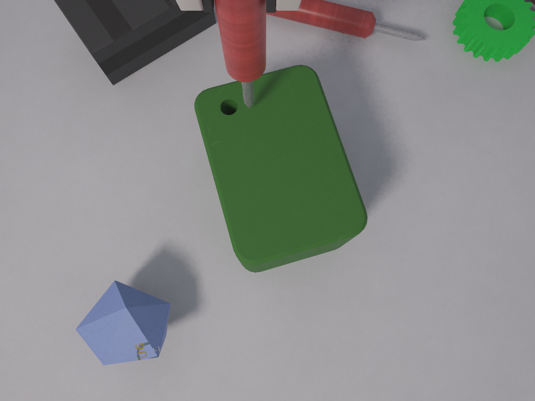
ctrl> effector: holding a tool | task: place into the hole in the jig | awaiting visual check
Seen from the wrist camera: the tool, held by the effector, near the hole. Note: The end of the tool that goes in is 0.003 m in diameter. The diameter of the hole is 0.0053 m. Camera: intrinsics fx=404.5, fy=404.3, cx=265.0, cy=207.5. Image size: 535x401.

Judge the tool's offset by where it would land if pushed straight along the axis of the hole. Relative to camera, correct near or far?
Far
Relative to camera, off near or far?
Near
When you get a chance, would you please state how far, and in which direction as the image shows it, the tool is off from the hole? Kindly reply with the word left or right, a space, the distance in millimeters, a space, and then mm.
right 6.1 mm
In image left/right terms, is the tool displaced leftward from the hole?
No
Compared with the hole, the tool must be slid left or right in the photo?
Left
